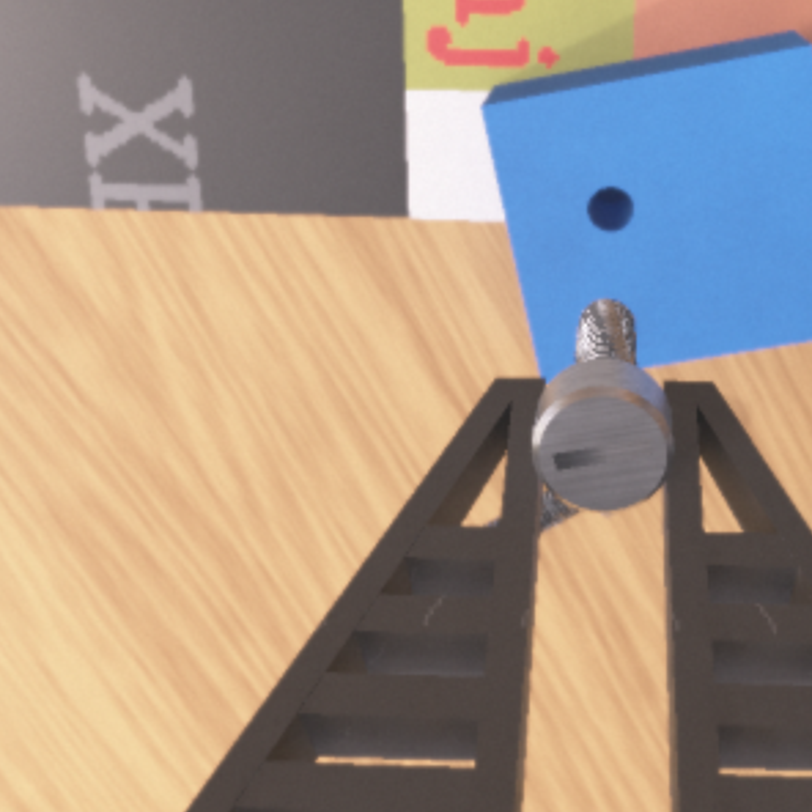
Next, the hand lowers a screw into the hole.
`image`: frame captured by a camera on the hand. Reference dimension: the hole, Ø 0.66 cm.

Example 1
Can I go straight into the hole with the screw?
Yes. It's lined up and straight, so slide it straight in.
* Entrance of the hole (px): (610, 209)
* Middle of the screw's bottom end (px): (607, 323)
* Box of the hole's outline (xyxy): [587, 186, 634, 231]
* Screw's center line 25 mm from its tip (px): (602, 446)
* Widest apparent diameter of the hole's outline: 47 px
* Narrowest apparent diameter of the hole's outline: 45 px
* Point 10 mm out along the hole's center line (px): (610, 231)
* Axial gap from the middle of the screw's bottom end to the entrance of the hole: 41 mm
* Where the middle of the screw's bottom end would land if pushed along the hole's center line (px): (610, 209)
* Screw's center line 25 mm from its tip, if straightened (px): (603, 446)
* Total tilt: 0.0 degrees
